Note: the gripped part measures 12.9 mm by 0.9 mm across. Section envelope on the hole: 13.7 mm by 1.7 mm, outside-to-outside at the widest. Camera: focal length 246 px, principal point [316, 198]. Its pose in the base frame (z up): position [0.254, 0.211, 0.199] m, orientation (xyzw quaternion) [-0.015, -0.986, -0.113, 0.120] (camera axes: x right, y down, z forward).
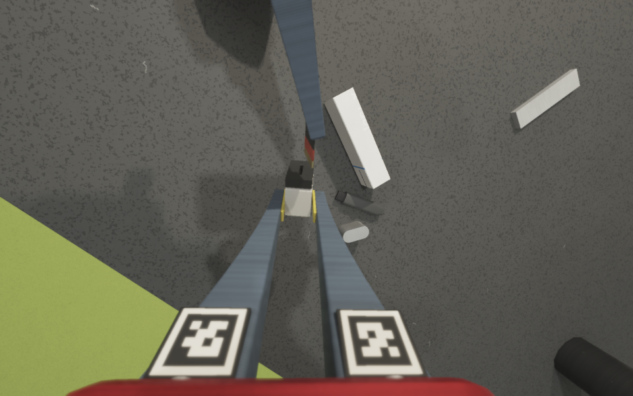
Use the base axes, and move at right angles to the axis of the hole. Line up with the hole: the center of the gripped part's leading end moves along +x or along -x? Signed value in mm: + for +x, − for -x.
+1.3
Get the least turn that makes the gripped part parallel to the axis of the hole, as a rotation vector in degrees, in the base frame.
[14, -1, -3]
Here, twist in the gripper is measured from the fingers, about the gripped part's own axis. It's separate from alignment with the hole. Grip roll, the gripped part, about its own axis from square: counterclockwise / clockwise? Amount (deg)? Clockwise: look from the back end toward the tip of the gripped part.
9° counterclockwise
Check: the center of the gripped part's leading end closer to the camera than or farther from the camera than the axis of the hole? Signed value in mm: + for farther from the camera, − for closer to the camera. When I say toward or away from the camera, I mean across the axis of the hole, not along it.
-12.0
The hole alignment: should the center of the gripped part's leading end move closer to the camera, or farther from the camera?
Farther
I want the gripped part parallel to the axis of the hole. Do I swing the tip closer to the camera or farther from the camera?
Closer
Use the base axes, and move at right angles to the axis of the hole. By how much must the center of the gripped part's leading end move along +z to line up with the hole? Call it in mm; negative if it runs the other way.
-12.0
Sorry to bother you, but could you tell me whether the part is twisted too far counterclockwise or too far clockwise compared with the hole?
Counterclockwise
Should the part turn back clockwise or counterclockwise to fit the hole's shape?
clockwise
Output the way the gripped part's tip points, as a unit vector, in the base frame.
[-0.06, 0.85, -0.53]
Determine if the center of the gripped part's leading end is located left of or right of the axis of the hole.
Right
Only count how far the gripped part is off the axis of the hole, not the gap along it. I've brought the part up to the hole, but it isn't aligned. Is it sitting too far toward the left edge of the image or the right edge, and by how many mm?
The right edge, 3.8 mm
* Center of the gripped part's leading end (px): [308, 160]
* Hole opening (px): [300, 169]
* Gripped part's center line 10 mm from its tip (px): [309, 142]
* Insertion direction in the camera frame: [-0.07, 0.86, 0.50]
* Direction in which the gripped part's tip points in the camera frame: [-0.06, 0.71, 0.70]
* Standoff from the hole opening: 10.5 mm
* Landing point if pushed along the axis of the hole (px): [307, 179]
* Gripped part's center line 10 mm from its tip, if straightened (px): [309, 140]
